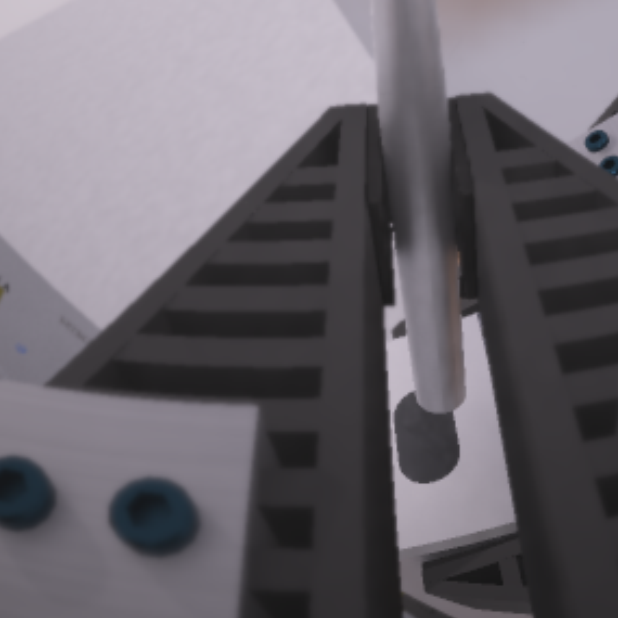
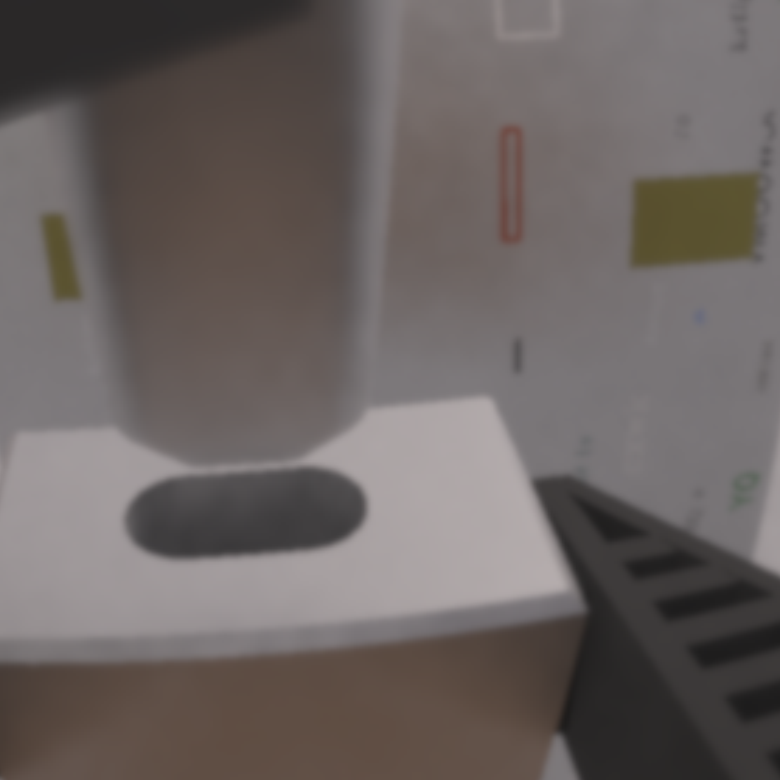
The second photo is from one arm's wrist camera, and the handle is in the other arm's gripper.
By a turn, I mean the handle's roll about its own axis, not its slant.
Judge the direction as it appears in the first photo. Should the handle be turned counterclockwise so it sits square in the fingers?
no
